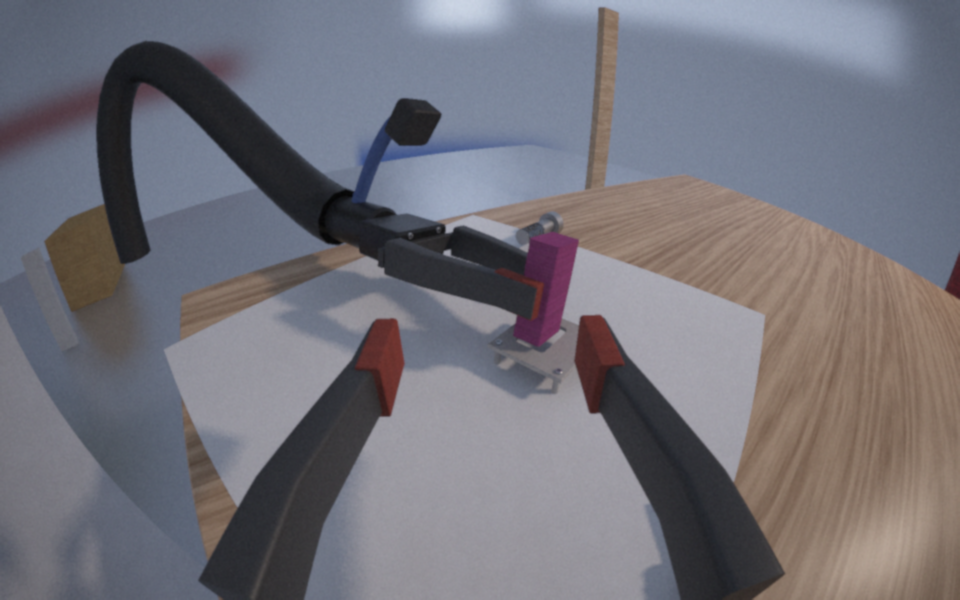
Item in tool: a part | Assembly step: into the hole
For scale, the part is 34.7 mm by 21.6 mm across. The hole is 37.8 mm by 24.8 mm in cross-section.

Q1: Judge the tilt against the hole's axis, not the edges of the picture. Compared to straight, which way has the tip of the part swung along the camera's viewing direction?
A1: Toward the camera
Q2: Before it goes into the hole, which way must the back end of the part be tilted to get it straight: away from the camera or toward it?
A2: The back end must be tilted 7.8° toward the camera.
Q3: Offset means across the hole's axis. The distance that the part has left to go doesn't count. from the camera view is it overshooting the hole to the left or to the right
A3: to the left
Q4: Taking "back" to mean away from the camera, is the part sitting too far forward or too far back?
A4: too far forward
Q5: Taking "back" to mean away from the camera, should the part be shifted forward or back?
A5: back
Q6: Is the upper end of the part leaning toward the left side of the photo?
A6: No
